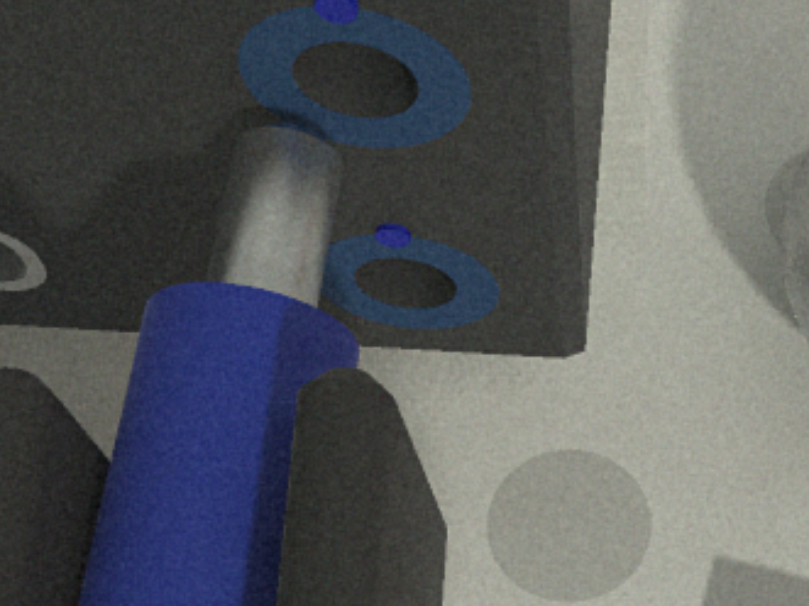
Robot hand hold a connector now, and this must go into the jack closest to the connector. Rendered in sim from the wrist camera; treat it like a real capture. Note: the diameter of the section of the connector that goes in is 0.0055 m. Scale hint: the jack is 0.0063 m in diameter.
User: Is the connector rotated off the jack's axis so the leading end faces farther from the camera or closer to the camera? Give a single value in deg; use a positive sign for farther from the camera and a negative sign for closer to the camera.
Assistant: -2.0

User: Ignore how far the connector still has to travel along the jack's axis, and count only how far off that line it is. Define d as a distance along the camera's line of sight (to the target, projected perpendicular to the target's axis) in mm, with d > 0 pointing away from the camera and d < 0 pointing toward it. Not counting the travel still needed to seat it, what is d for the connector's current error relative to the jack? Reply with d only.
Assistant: 4.6

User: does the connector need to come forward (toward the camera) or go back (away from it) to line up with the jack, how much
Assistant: forward, 4.6 mm

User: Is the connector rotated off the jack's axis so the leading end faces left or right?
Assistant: Right

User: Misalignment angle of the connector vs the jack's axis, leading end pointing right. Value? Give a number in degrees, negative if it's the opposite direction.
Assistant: +2.5

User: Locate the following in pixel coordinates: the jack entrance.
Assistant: (356, 80)

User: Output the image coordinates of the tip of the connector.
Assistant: (292, 143)

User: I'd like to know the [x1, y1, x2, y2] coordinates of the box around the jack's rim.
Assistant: [292, 40, 419, 117]

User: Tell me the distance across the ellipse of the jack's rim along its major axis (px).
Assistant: 129

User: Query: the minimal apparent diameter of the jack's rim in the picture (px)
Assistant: 73

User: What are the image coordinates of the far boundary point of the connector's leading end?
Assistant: (290, 162)

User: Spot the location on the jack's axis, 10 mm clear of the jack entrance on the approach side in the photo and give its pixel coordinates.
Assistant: (332, 255)

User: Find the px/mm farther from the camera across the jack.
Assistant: 11.7

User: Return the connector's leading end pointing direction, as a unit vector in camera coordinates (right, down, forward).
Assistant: [0.09, -0.94, 0.32]

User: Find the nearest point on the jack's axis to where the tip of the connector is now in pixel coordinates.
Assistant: (352, 103)

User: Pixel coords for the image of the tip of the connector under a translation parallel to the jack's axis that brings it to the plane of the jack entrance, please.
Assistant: (295, 121)

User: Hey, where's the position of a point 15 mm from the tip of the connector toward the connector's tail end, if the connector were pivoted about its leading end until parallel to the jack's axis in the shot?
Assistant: (253, 405)
